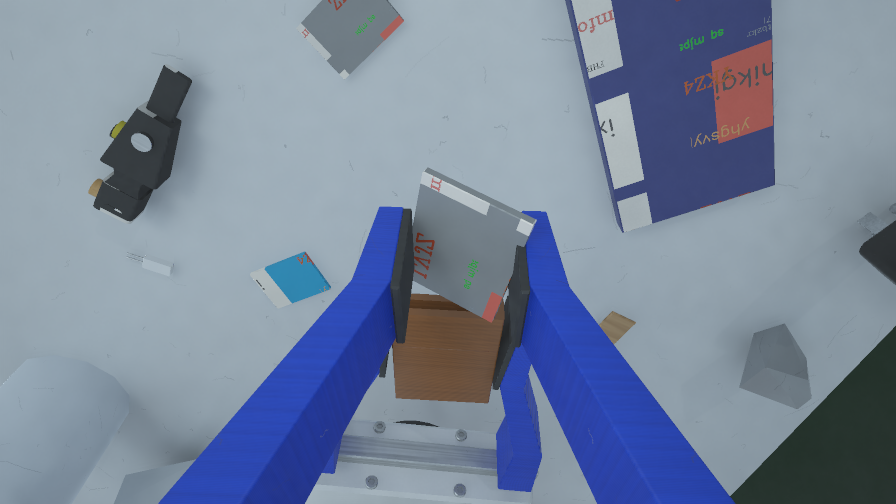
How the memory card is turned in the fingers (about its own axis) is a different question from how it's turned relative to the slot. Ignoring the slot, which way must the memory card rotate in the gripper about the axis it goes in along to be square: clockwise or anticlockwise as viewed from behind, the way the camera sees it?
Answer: anticlockwise
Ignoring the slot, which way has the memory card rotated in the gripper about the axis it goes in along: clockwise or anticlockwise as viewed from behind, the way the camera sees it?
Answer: clockwise
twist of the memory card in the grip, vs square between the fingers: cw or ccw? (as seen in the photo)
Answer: cw
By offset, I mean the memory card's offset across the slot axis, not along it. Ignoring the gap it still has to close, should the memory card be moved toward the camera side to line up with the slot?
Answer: No
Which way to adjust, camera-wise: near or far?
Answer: Far.
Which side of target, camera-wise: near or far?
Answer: Near.
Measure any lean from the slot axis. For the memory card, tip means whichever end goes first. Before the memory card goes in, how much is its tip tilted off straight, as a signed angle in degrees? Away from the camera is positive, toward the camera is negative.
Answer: +3°
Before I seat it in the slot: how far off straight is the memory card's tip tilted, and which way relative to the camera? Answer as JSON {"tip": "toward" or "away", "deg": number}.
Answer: {"tip": "away", "deg": 3}
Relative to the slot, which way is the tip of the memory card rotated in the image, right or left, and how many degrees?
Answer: Left, 8 degrees
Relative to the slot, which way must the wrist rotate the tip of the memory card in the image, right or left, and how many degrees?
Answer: Right, 8 degrees
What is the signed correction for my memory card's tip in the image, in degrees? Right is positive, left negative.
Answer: 8°
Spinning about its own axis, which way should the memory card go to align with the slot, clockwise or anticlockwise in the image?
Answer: It should go anticlockwise.
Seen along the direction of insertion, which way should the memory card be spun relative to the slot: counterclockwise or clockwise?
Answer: It should be spun counterclockwise.
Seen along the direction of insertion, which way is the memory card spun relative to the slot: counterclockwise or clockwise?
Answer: It's spun clockwise.
